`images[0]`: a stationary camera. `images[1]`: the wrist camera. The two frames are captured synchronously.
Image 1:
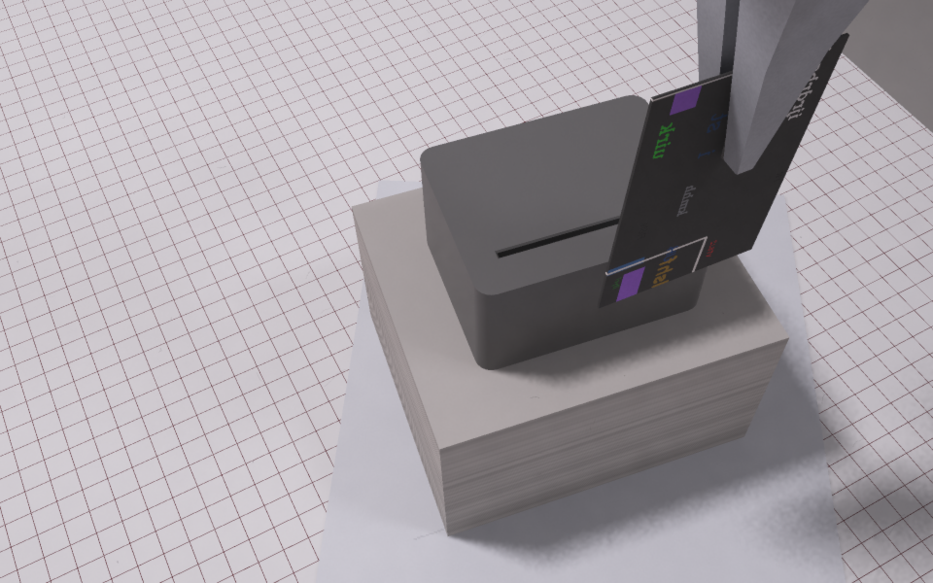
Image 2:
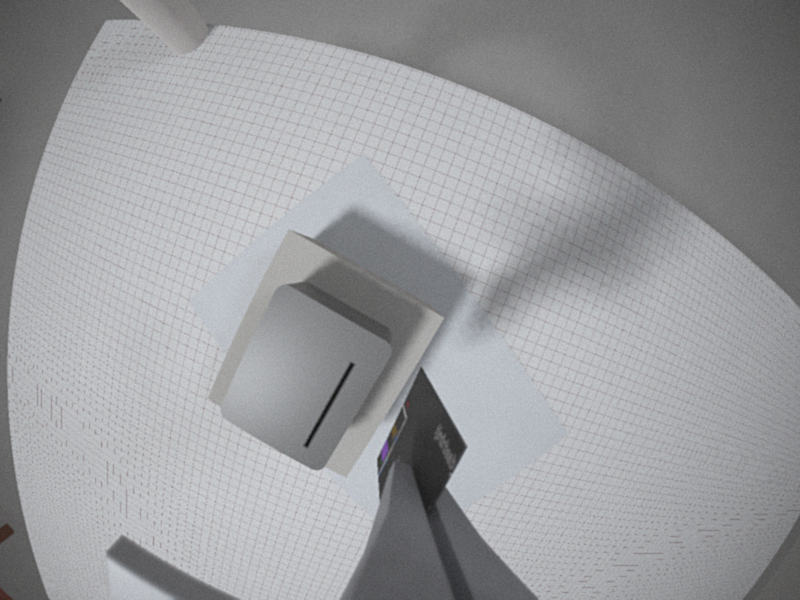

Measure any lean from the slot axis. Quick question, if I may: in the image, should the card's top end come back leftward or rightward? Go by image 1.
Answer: It should come back 3° leftward.
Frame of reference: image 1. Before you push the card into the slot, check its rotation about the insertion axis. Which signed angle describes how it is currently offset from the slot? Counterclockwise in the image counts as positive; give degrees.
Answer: +6°
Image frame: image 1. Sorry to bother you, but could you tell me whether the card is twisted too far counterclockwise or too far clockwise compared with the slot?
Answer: Counterclockwise
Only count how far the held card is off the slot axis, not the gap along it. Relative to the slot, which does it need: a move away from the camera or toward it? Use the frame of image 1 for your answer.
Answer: away
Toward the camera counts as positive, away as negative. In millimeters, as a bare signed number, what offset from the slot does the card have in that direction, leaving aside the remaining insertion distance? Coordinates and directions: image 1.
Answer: 17.7
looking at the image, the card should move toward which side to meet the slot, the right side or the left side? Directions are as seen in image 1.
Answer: the left side
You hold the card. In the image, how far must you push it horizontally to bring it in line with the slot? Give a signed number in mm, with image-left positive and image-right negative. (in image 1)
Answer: +32.0 mm
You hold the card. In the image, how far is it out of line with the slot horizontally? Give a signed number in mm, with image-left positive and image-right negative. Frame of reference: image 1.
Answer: -32.0 mm
